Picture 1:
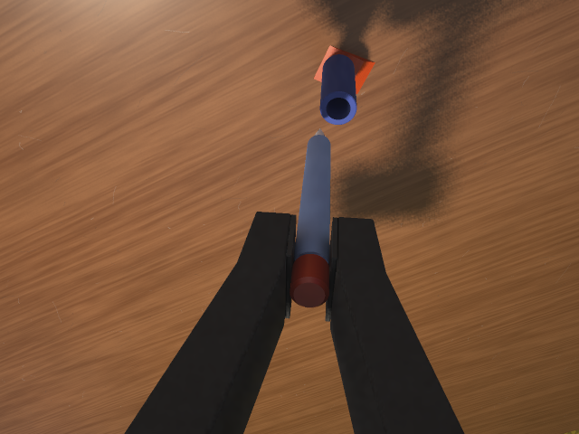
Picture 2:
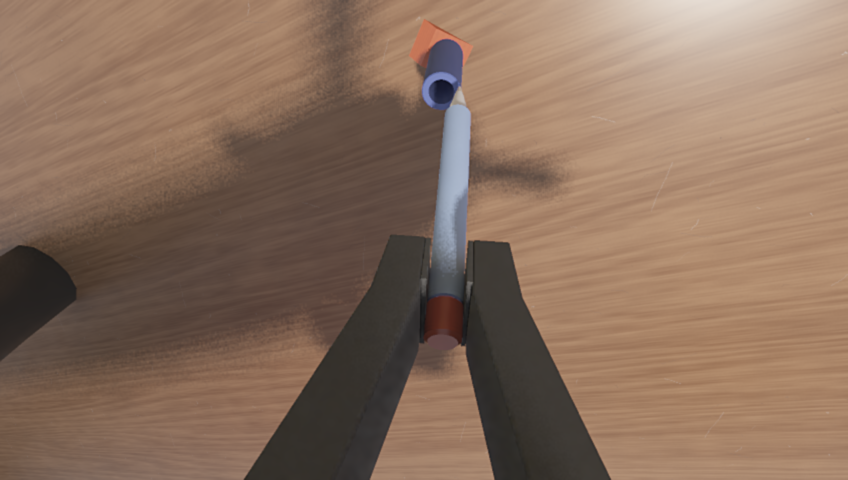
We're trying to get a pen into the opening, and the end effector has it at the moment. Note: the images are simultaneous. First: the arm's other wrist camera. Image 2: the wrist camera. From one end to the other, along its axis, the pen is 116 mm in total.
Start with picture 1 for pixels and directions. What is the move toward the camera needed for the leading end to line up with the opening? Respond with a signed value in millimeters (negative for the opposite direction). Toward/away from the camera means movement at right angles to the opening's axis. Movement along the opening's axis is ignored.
5.7

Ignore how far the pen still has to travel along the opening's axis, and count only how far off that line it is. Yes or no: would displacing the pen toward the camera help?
Yes

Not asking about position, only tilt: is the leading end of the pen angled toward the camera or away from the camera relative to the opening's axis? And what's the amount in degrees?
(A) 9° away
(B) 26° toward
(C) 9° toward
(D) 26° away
A

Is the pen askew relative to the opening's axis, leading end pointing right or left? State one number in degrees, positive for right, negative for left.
0

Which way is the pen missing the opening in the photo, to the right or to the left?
It's missing it to the left.
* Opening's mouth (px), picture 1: (338, 108)
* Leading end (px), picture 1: (320, 129)
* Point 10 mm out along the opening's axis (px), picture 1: (338, 119)
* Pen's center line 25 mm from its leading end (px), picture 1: (318, 150)
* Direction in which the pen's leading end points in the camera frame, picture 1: [0.08, -0.50, 0.86]
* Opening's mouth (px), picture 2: (441, 91)
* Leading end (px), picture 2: (459, 87)
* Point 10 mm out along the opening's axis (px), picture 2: (439, 101)
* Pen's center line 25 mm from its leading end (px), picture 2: (457, 124)
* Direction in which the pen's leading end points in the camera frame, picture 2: [0.08, -0.75, 0.66]
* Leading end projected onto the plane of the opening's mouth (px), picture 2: (460, 78)
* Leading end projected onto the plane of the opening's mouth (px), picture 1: (320, 119)
